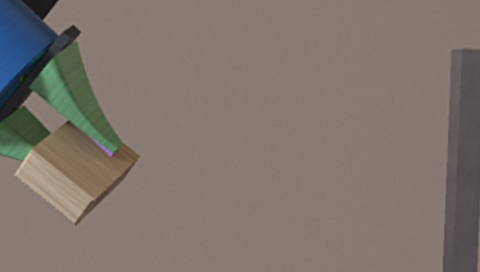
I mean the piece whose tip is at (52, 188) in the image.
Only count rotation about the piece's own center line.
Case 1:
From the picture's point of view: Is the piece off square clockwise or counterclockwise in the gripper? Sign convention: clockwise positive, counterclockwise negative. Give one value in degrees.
-5.8

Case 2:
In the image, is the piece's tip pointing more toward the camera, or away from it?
toward
